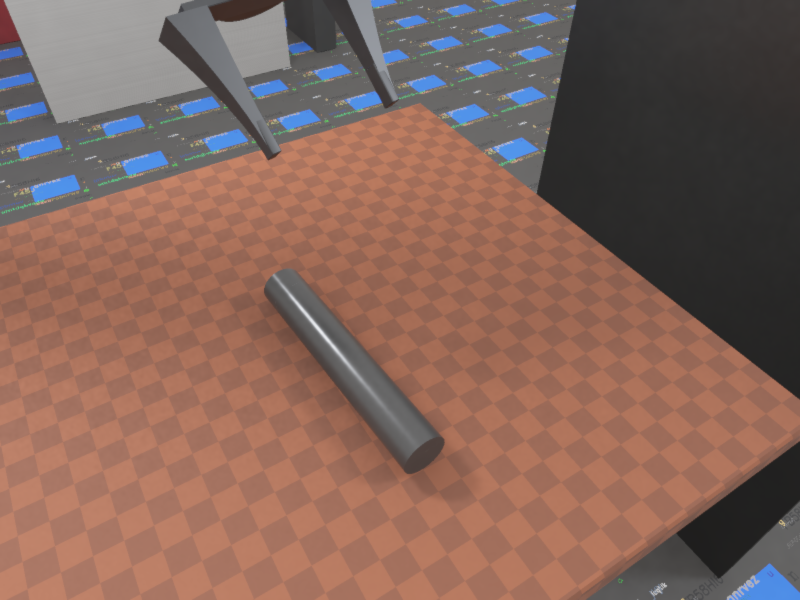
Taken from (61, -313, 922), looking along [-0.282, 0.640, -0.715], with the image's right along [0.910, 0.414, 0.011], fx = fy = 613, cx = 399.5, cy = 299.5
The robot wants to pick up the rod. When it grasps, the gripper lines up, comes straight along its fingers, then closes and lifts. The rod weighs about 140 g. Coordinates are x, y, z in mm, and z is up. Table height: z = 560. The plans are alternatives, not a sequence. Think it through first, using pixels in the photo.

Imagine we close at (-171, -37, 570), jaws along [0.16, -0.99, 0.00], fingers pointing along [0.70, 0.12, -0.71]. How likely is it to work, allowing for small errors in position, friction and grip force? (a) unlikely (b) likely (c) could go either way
Open fingertips: (249, 338) and (296, 258)
Their height above the table: 10 mm
Way in: clear.
The fingers overlap it by 11 mm from their tips.
They meet a corner or a slope.
That's too steep for friction to hold.
Answer: a

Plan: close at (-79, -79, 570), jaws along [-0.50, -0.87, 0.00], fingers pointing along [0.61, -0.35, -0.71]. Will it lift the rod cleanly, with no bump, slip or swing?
Open fingertips: (293, 404) and (404, 344)
Their height above the table: 10 mm
Way in: clear.
The fingers overlap it by 36 mm from their tips.
Width at the pads: 32 mm
Once gripped, the pads press on it head-on.
Weight: about 140 g
Center of mass: (344, 360)
The pads can hold that.
Answer: Yes

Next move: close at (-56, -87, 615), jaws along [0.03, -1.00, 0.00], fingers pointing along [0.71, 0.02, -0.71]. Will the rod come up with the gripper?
Open fingertips: (341, 406) and (401, 302)
Their height above the table: 55 mm
Way in: clear.
Between the pads: nothing. They close 27 mm short of it.
Answer: No

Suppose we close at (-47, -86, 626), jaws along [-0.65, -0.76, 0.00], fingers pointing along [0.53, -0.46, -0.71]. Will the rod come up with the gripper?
Open fingertips: (316, 367) and (452, 321)
Their height above the table: 66 mm
Way in: clear.
Between the pads: nothing. They close 43 mm short of it.
Answer: No

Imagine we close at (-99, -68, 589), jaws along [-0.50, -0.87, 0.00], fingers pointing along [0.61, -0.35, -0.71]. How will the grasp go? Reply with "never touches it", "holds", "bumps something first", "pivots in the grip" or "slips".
Open fingertips: (274, 365) and (386, 308)
Their height above the table: 29 mm
Way in: clear.
The fingers overlap it by 9 mm from their tips.
They meet a corner or a slope.
That's too steep for friction to hold.
Answer: slips
